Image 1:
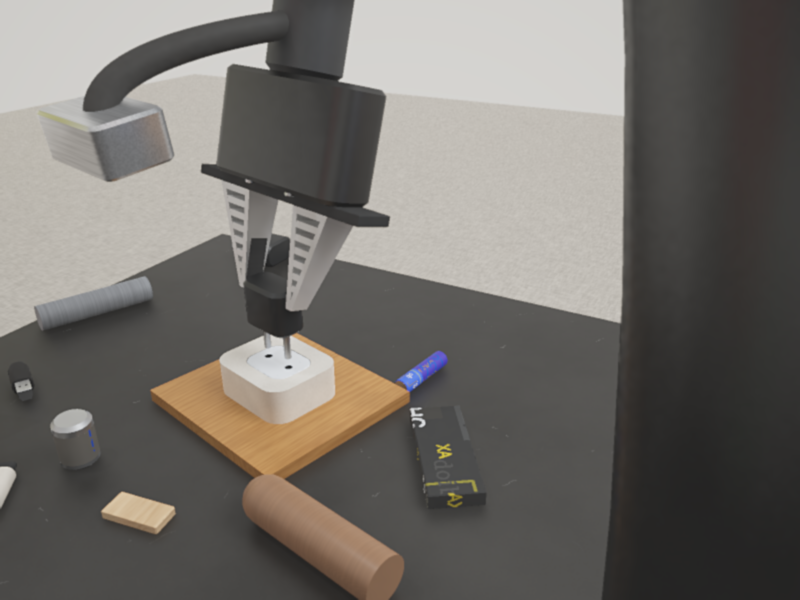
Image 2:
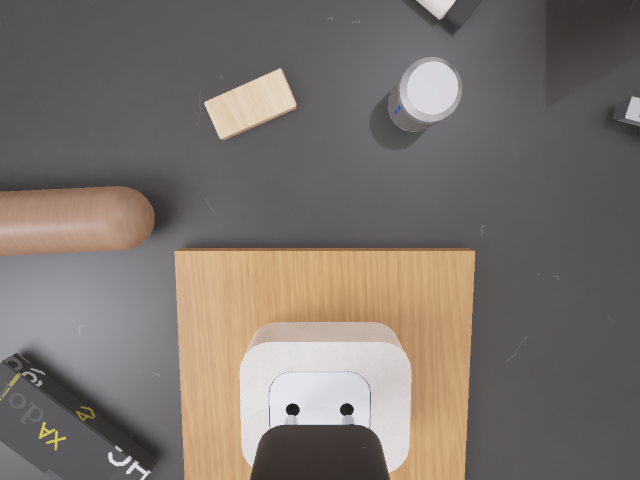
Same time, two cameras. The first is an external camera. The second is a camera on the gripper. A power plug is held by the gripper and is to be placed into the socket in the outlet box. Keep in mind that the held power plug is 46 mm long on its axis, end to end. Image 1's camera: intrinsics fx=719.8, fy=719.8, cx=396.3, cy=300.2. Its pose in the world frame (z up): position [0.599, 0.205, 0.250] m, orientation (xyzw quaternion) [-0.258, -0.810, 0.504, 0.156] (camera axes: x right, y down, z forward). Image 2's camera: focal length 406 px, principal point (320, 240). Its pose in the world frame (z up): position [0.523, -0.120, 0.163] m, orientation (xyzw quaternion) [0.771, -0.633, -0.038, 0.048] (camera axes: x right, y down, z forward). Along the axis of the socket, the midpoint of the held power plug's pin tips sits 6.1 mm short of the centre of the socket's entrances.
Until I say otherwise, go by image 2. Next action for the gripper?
It's lined up and straight, so slide it straight in.
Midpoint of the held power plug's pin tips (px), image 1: (278, 352)
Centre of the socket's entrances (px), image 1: (278, 361)
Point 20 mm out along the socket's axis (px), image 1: (275, 331)
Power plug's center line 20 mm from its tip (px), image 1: (275, 322)
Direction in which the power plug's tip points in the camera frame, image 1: [0.01, 0.90, 0.44]
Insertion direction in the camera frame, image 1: [0.01, 0.90, 0.44]
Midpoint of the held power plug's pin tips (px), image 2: (319, 420)
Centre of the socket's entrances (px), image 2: (319, 409)
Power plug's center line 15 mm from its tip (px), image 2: (319, 448)
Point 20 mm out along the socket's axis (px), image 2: (319, 445)
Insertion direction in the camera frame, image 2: [0.00, -0.12, 0.99]
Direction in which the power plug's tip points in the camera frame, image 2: [0.00, -0.12, 0.99]
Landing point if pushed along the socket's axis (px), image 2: (319, 410)
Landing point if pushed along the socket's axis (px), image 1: (278, 361)
